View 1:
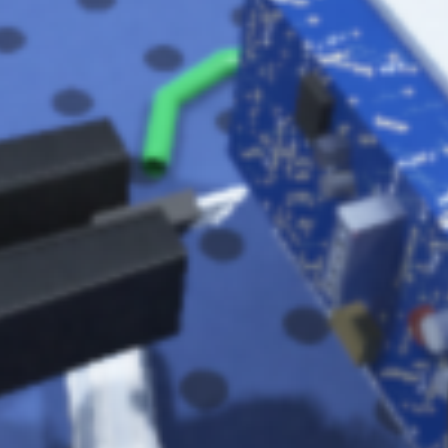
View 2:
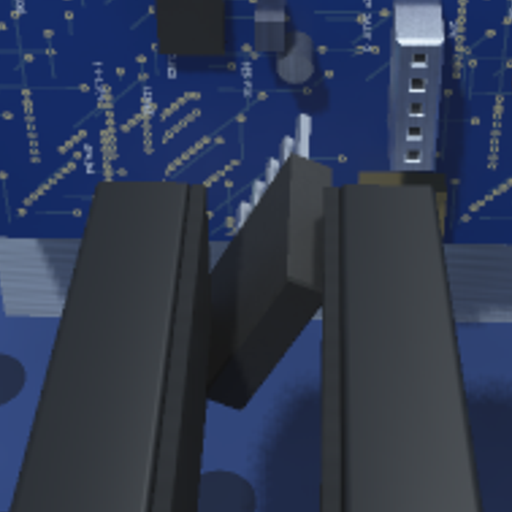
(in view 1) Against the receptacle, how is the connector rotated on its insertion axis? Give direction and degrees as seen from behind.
Clockwise 27.1°
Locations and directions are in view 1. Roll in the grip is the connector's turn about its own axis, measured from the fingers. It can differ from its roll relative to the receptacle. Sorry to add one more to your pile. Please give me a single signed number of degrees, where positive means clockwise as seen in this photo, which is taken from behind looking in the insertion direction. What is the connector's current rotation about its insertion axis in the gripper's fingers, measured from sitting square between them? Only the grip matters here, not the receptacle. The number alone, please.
27.1
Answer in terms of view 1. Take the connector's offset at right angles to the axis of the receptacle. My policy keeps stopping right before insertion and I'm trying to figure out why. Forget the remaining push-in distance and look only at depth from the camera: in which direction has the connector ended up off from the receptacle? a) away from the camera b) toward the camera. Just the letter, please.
a
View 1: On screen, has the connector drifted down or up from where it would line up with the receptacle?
Up
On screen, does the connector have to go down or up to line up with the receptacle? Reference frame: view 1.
Down
